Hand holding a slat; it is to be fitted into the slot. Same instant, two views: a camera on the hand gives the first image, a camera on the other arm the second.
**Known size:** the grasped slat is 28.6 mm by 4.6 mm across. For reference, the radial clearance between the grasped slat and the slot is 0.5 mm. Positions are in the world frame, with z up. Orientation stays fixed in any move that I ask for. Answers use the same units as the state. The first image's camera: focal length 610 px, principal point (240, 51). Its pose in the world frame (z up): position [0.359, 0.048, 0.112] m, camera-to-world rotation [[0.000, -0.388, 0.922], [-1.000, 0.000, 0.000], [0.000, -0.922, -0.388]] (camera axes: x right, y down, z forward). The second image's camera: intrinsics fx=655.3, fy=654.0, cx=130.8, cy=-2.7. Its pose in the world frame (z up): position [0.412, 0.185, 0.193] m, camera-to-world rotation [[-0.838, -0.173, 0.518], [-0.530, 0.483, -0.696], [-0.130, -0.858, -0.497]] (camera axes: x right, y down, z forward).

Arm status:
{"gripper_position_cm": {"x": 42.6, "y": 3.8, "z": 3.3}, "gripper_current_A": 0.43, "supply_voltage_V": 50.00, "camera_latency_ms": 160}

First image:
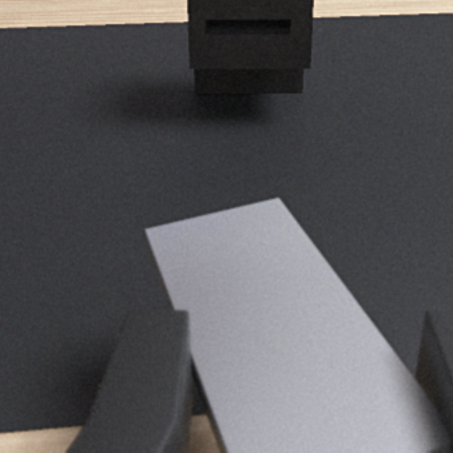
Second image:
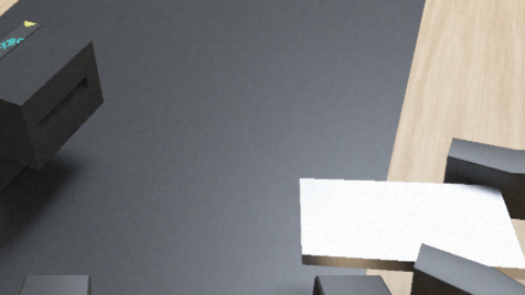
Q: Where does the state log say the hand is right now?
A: {"x": 42.6, "y": 3.8, "z": 3.3}

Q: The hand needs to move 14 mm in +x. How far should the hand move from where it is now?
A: {"x": 1.4, "y": 0.0, "z": 0.0}

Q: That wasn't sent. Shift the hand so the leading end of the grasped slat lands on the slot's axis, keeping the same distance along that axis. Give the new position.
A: {"x": 42.6, "y": 3.0, "z": 4.0}
